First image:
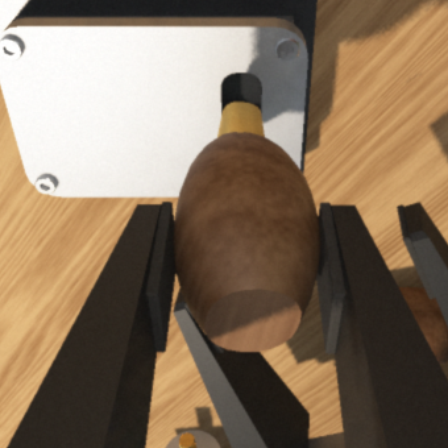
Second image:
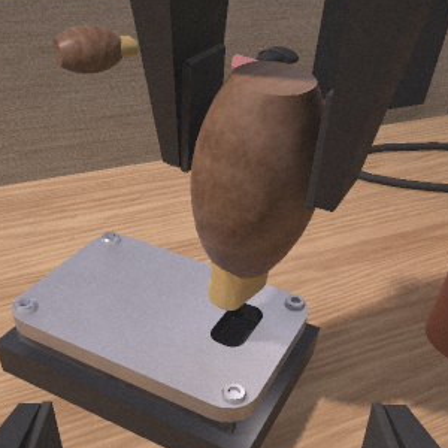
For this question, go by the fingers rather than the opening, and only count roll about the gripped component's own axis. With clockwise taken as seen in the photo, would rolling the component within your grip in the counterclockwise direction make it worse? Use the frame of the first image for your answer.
No

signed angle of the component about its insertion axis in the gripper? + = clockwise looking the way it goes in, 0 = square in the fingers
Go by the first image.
+11.1°

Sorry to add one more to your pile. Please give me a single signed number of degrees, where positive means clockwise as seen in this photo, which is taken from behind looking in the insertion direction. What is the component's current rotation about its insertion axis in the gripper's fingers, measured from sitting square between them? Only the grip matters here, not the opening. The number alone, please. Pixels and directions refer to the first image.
11.1

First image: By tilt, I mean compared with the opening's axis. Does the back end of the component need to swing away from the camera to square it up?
No

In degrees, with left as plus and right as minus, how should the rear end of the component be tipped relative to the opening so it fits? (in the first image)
+3.6°

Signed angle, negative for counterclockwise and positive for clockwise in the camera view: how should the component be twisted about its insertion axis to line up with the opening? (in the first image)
-11.1°

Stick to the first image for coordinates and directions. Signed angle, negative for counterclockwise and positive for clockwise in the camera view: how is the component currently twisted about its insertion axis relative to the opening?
11.1°

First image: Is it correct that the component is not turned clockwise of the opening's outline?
No

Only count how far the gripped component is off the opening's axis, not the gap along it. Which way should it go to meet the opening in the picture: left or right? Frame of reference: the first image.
Right

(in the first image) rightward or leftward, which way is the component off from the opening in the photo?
leftward

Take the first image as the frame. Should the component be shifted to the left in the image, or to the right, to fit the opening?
It should be shifted to the right.
